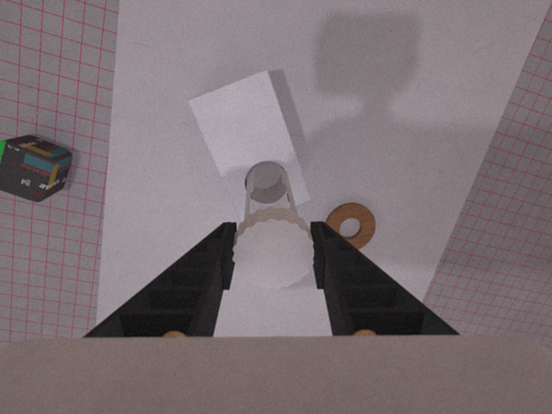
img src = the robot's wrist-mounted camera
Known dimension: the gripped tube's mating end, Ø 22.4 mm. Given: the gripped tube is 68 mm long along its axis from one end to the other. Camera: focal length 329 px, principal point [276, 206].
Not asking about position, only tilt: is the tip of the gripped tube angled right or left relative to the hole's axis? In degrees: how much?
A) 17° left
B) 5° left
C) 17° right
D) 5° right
D
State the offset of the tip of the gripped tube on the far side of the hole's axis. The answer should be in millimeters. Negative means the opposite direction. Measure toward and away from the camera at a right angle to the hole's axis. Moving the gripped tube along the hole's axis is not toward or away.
-2
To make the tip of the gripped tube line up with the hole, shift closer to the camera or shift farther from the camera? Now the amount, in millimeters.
2 mm farther
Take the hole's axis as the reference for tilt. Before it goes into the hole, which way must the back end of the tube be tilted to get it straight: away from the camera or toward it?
The back end must be tilted 4° toward the camera.
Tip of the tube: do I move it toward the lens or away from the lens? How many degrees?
Away from the lens, 4°
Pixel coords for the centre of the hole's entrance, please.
[266, 182]
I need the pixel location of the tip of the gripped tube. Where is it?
[268, 183]
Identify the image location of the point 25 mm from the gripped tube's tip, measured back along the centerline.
[269, 203]
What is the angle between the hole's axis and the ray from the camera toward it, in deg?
16
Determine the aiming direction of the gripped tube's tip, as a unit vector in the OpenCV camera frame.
[-0.05, -0.42, 0.91]
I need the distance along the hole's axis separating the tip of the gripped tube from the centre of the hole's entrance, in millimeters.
8
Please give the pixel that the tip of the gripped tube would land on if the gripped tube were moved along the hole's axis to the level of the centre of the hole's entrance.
[267, 179]
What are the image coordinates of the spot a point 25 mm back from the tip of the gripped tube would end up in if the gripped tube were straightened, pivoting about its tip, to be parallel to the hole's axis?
[273, 198]
